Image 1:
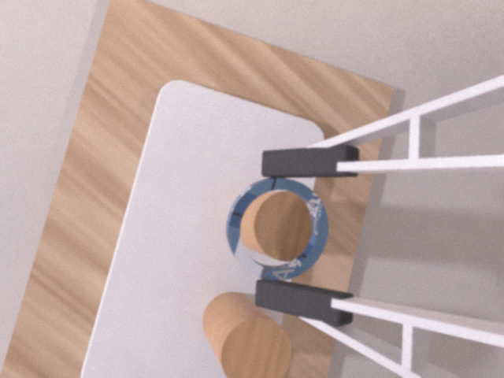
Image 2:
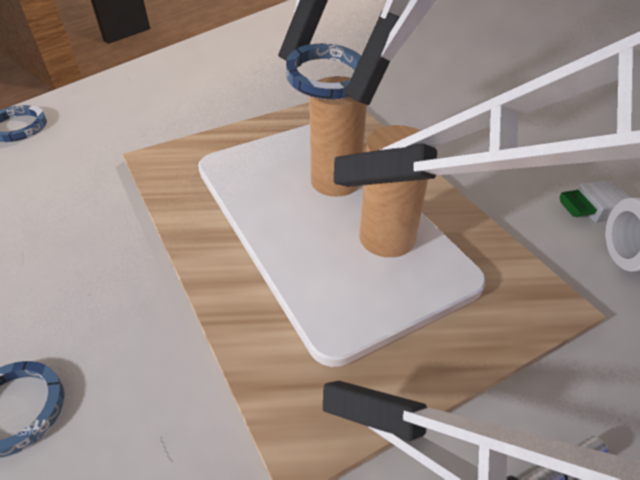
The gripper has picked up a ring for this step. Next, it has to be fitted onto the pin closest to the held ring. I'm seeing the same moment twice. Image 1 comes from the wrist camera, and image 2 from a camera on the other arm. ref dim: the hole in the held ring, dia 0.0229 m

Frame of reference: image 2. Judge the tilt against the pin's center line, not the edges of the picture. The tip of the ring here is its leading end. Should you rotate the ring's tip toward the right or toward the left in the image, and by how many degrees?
Toward the right, 3.8°
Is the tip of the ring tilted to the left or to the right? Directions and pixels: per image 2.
The tip is tilted to the left.
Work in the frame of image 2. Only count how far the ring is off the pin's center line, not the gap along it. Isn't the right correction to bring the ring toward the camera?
No
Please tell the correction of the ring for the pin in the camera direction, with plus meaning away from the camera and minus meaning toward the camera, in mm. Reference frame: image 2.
+4.6 mm
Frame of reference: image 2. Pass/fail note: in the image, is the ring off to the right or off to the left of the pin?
Off to the left
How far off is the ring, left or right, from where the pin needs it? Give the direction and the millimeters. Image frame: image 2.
4.7 mm left
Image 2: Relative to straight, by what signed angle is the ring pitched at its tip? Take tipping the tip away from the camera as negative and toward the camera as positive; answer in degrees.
-5.0°
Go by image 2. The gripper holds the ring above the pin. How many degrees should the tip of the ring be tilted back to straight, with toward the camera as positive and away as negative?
+5.0°
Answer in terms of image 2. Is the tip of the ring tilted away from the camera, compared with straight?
Yes
